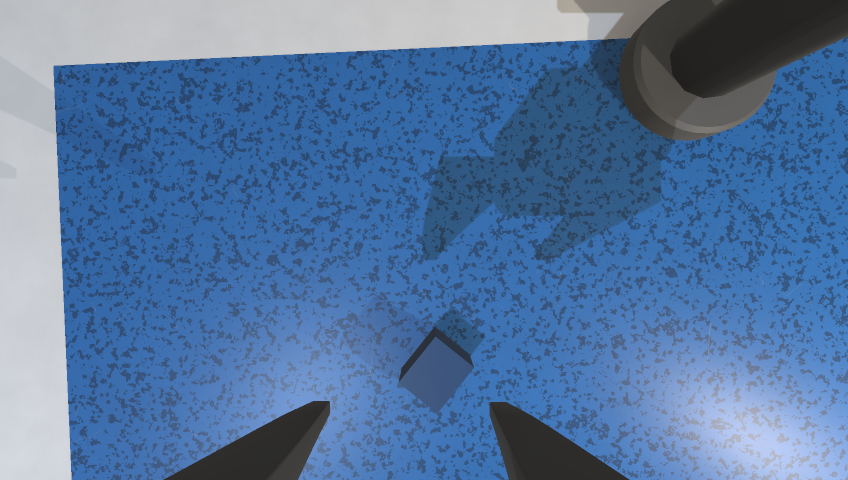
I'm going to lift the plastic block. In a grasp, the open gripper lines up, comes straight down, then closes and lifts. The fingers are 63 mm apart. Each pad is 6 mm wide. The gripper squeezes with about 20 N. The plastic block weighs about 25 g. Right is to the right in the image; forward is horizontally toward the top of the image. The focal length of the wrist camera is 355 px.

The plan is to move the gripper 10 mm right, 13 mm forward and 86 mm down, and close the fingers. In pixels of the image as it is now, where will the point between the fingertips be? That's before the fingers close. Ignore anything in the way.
[432, 323]

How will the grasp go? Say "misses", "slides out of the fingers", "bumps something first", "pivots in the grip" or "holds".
misses

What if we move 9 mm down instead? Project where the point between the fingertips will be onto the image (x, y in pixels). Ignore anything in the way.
[410, 396]

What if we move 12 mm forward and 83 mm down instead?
[416, 324]

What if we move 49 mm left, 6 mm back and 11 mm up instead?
[276, 437]

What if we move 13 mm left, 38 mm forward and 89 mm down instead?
[396, 282]

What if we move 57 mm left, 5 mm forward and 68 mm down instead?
[319, 343]

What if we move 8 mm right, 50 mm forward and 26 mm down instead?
[428, 275]

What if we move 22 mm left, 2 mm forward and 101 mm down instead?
[385, 333]
